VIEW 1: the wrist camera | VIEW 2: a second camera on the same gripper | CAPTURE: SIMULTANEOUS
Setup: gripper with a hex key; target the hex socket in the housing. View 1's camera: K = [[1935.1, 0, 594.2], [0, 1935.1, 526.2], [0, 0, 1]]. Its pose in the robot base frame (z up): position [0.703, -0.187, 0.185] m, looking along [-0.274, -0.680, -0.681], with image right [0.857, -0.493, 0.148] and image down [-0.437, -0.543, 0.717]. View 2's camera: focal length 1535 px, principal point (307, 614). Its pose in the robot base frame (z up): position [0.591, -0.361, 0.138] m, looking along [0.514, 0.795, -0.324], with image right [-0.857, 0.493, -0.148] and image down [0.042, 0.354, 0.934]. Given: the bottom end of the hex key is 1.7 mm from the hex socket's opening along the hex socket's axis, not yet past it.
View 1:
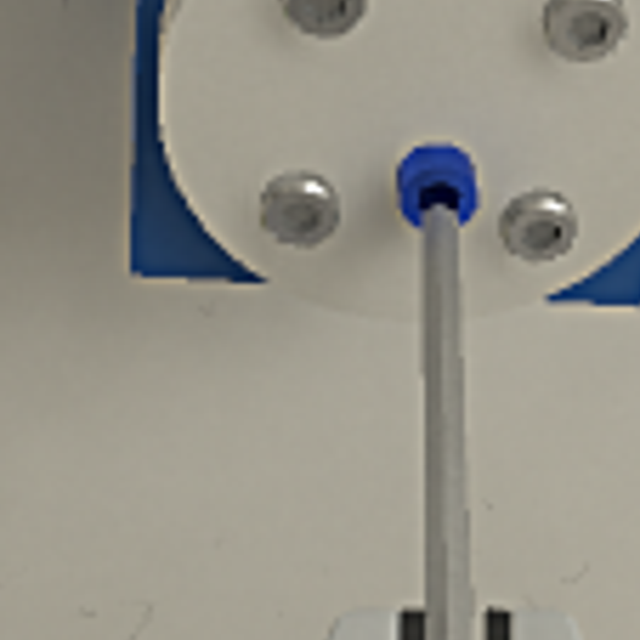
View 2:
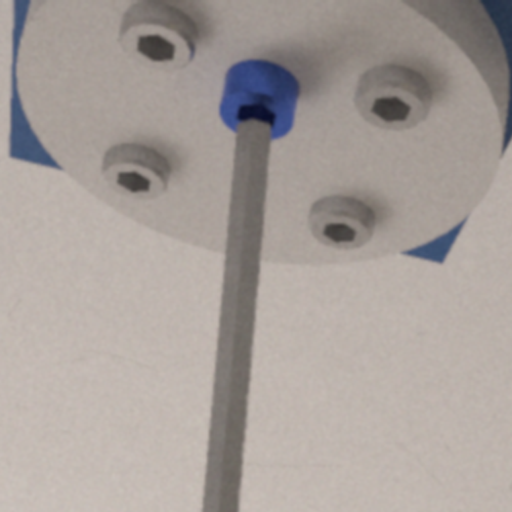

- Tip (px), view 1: (440, 220)
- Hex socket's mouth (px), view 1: (439, 200)
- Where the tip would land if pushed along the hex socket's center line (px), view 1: (438, 207)
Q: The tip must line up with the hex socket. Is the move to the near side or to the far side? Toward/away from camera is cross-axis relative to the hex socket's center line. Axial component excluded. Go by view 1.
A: Near side
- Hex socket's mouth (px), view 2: (256, 116)
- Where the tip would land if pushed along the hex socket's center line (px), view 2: (257, 111)
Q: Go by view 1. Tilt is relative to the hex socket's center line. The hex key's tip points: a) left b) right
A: b
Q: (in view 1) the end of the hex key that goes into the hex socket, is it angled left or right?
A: right
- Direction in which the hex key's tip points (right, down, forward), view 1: [-0.07, -0.63, 0.77]
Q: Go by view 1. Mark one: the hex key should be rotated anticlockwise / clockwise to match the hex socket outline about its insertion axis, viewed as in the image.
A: clockwise
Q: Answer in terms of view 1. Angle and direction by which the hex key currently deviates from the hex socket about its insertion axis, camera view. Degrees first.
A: 12° counterclockwise
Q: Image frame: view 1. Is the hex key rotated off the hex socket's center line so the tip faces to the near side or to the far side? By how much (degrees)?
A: Far side, 8°
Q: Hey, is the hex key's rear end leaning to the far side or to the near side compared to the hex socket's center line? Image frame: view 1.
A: Near side
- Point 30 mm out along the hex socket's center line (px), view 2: (196, 429)
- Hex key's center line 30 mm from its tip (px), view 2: (224, 464)
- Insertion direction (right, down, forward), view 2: [0.15, -0.93, 0.32]
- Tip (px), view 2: (254, 127)
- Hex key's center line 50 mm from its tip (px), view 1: (449, 632)
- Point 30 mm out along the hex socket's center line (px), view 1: (478, 454)
